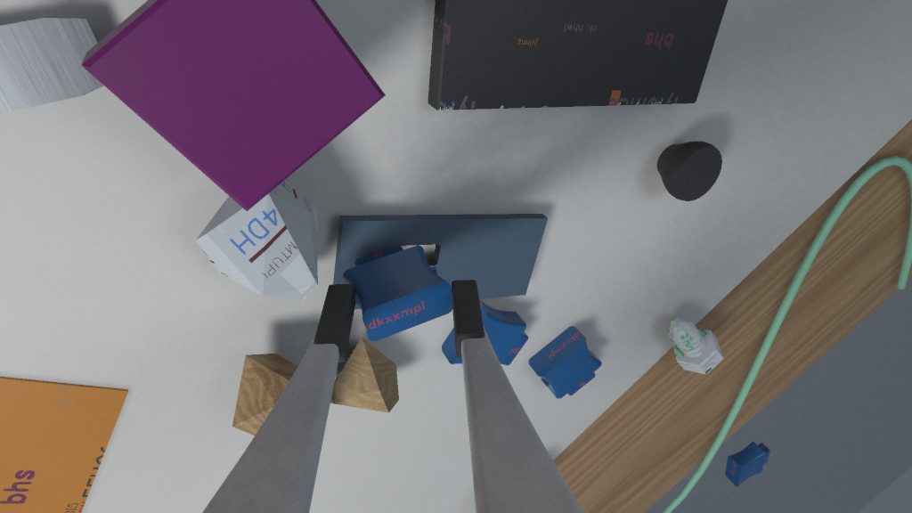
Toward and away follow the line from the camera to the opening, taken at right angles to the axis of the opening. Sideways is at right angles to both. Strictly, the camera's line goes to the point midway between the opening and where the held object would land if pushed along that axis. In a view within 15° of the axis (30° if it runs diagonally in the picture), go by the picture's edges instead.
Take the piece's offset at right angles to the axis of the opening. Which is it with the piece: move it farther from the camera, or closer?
Move it farther from the camera, 9 mm.
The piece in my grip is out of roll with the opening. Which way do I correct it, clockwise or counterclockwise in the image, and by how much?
Clockwise, by 19°.
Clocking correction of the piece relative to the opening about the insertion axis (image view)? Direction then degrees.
CW 19 deg
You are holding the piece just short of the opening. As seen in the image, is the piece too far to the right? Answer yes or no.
No
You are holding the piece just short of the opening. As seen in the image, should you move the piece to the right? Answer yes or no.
Yes
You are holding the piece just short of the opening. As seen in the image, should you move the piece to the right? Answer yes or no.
Yes
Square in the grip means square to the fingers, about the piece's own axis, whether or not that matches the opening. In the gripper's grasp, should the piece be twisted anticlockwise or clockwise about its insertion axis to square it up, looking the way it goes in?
Clockwise
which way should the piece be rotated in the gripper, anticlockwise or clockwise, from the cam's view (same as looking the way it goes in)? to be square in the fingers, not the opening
clockwise
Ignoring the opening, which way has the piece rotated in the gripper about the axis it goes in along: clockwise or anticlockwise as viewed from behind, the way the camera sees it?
anticlockwise
